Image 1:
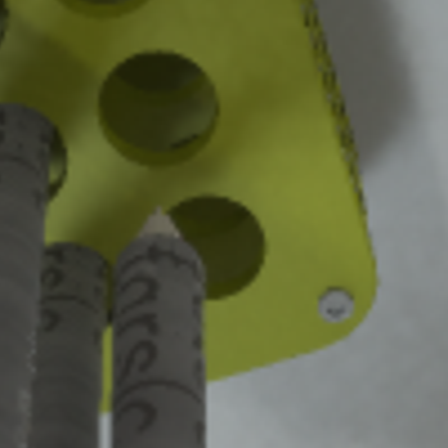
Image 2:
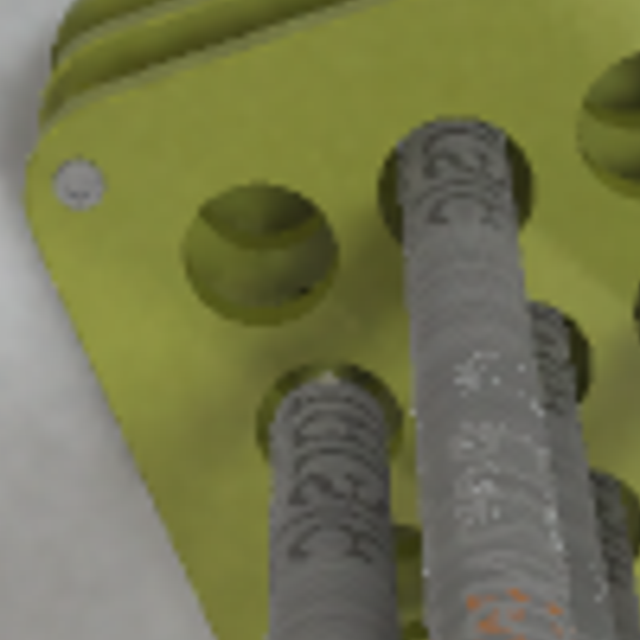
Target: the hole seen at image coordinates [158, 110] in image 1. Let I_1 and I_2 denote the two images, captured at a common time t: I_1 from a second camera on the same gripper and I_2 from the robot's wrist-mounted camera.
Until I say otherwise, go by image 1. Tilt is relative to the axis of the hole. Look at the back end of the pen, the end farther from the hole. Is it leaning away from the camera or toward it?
Away
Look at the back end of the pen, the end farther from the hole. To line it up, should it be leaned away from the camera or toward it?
Toward it
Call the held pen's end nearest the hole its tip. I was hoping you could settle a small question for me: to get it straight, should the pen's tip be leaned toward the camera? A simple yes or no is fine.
No
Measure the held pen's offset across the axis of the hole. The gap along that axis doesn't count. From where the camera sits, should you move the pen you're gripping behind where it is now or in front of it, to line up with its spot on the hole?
In front
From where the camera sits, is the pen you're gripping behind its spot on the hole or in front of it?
Behind
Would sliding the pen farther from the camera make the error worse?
Yes
